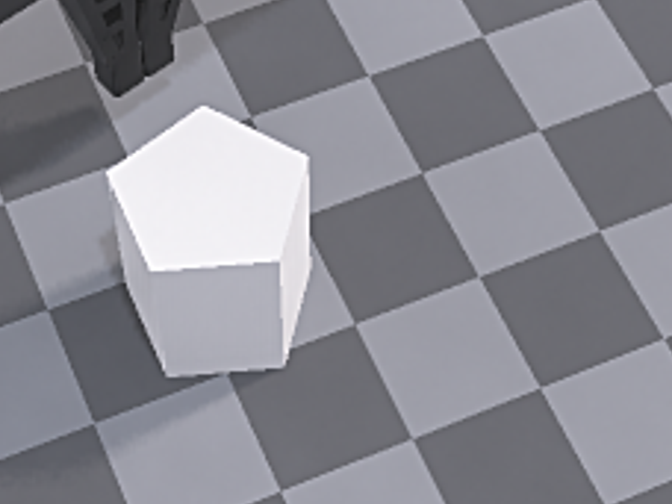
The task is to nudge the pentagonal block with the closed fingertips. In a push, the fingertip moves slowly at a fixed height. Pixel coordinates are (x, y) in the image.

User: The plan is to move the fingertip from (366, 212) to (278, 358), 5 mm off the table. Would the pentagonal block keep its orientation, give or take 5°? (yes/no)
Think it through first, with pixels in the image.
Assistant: In the image, it goes mostly down.
The center of mass is at (215, 249). Projected to the push's height, it's at (219, 290).
The push's line passes right of the center of mass.
Pushing down, right of the center of mass, turns it clockwise.
Answer: no
